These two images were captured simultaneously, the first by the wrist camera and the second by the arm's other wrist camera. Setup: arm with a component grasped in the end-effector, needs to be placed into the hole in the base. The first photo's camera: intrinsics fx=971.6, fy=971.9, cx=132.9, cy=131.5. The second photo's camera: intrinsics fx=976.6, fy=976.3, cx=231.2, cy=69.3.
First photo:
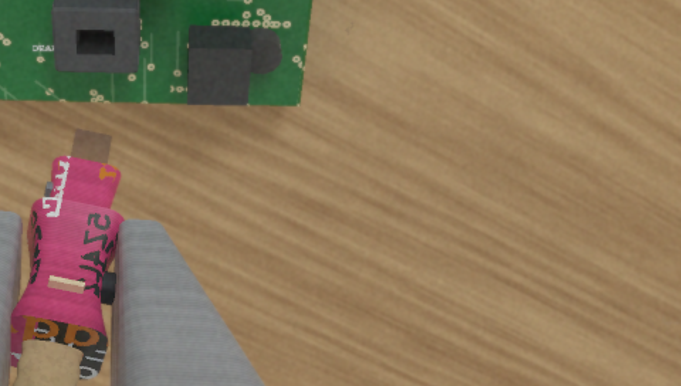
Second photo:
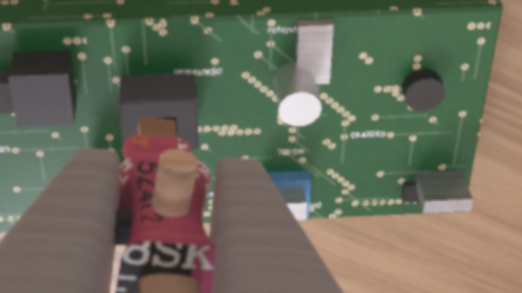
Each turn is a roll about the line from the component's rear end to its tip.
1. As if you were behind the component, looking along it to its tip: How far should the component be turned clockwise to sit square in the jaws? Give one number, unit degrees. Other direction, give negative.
-6
